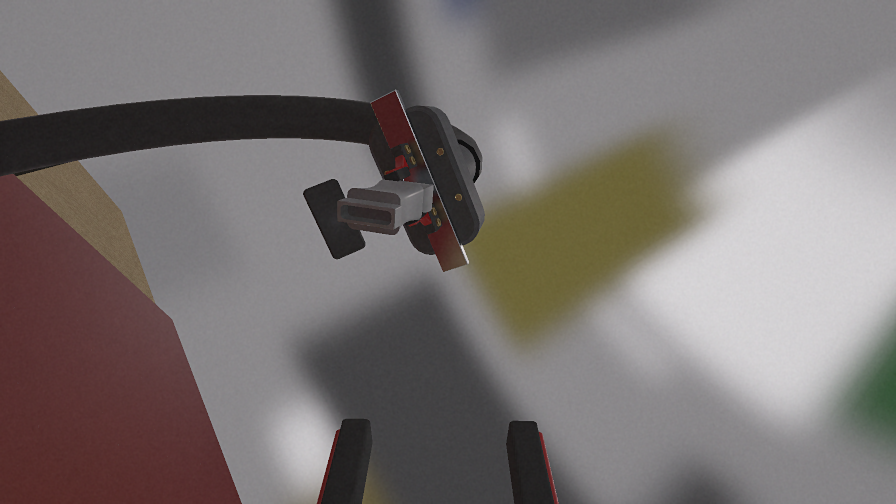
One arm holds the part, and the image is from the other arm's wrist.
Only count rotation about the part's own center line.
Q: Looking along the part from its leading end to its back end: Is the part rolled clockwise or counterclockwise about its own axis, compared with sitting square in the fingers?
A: clockwise
